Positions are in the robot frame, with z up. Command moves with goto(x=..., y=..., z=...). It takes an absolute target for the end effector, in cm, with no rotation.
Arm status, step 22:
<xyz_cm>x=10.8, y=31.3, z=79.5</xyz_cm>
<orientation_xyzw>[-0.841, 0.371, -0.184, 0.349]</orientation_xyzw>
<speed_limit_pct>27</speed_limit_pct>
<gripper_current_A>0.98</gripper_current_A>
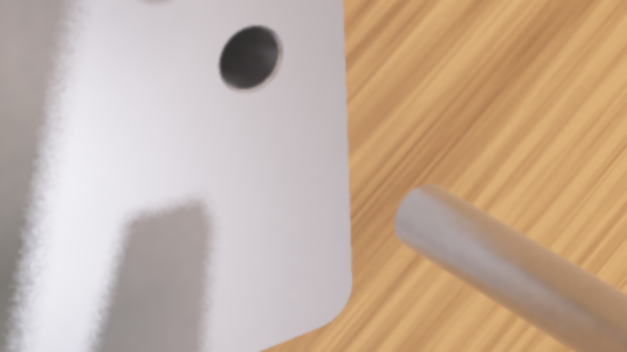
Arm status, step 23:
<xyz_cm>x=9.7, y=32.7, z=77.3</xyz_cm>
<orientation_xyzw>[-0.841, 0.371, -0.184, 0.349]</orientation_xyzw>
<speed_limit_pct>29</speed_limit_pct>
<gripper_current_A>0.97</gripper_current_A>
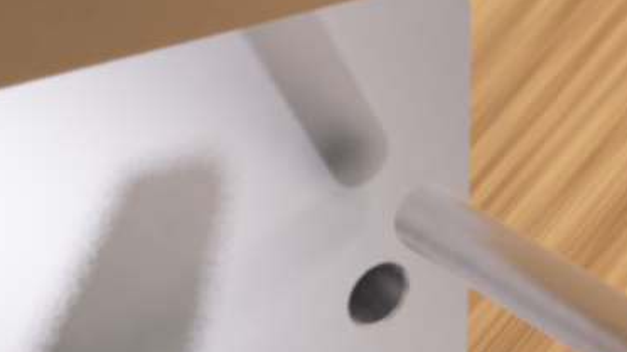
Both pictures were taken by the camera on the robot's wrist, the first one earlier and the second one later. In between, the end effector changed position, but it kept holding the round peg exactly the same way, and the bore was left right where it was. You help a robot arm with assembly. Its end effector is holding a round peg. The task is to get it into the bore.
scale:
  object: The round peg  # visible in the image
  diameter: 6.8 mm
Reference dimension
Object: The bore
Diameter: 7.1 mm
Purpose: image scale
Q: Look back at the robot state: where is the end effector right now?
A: x=9.7, y=32.7, z=77.3

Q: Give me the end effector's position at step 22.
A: x=10.8, y=31.3, z=79.5
